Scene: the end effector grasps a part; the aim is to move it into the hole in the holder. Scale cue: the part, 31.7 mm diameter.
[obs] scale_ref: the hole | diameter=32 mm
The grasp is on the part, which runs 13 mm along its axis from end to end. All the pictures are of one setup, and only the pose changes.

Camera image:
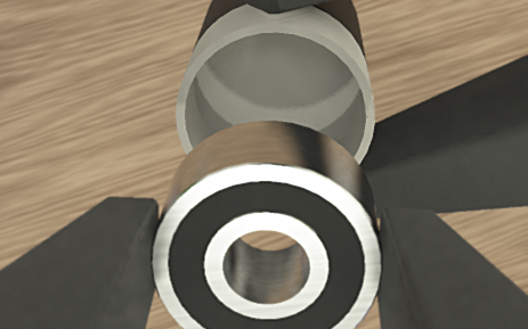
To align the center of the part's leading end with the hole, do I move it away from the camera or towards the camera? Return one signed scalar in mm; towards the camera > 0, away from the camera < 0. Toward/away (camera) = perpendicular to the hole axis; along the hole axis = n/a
+4.5
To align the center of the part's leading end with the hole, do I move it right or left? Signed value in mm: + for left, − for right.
+0.4
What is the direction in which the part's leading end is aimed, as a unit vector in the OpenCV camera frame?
[0.02, -0.34, 0.94]

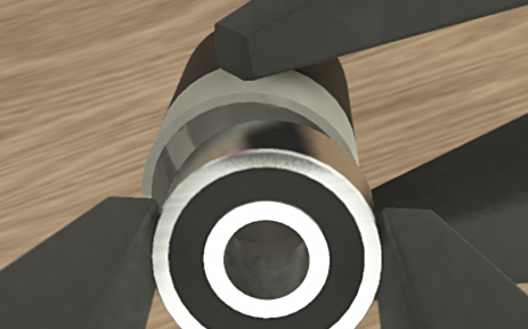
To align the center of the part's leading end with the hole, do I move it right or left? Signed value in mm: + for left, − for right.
+3.3
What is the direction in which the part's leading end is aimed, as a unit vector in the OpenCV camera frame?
[0.02, -0.21, 0.98]

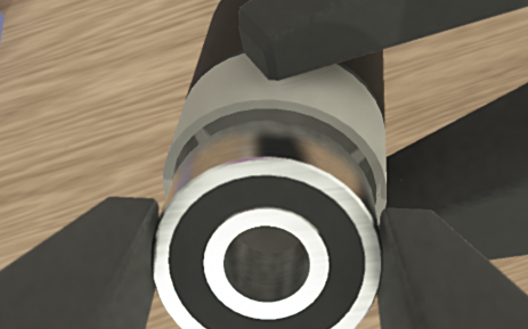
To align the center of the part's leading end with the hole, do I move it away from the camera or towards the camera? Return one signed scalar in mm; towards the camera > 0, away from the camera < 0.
0.0
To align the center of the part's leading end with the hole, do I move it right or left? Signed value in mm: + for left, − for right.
0.0
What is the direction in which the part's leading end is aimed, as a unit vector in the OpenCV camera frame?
[0.02, -0.29, 0.96]

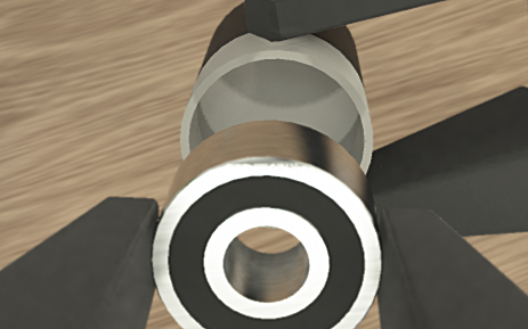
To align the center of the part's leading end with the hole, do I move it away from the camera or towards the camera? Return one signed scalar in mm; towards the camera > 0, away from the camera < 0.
+0.1
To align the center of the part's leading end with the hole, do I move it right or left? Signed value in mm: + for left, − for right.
0.0
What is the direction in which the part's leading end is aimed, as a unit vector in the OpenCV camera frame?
[0.03, -0.29, 0.96]

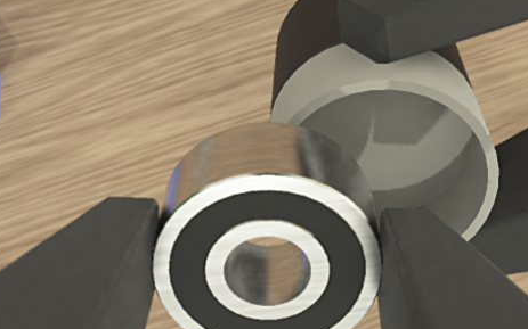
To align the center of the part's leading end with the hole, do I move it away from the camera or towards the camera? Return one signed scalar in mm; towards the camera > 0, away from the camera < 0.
+2.9
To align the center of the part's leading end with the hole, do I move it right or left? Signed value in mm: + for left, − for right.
-17.1
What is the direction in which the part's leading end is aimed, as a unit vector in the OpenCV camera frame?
[-0.01, -0.42, 0.91]

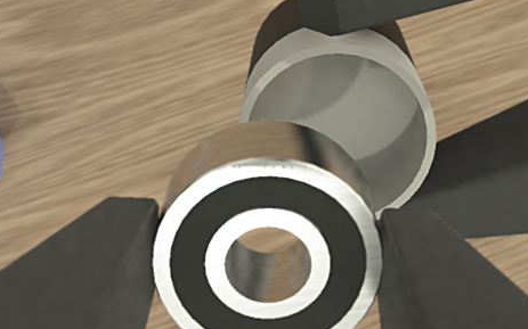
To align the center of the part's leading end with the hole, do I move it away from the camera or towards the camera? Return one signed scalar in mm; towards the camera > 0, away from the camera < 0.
+2.2
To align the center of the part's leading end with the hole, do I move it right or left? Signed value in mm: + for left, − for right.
-11.2
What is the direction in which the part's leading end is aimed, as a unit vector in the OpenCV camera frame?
[-0.02, -0.30, 0.96]

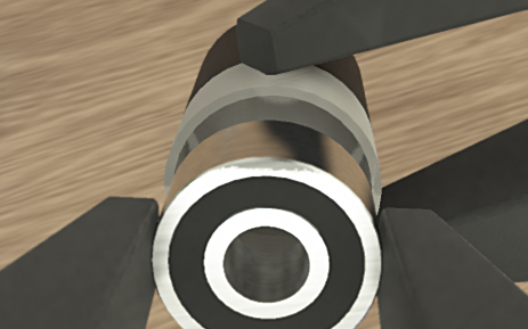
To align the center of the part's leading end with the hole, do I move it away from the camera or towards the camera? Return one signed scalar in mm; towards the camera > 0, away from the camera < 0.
0.0
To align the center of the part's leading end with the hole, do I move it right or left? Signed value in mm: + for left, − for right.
0.0
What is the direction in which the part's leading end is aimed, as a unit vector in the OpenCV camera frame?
[0.02, -0.29, 0.96]

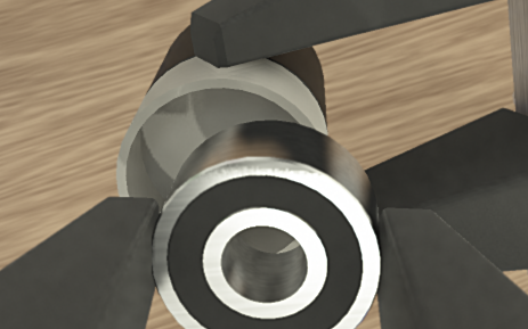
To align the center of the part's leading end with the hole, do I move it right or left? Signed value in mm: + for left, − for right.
+8.5
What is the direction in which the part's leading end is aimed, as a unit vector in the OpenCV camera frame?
[0.07, -0.29, 0.95]
